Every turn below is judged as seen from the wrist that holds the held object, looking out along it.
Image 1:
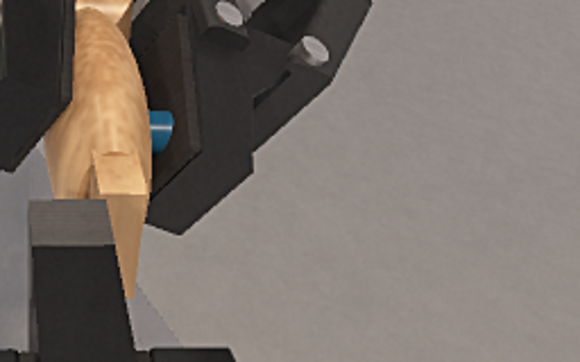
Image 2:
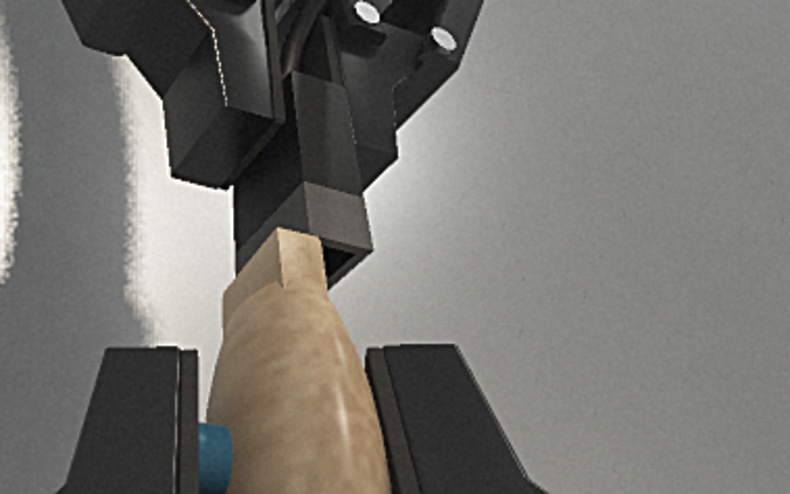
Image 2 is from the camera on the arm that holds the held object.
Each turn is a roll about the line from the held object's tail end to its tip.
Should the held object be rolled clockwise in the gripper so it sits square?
no
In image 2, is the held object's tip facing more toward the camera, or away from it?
away
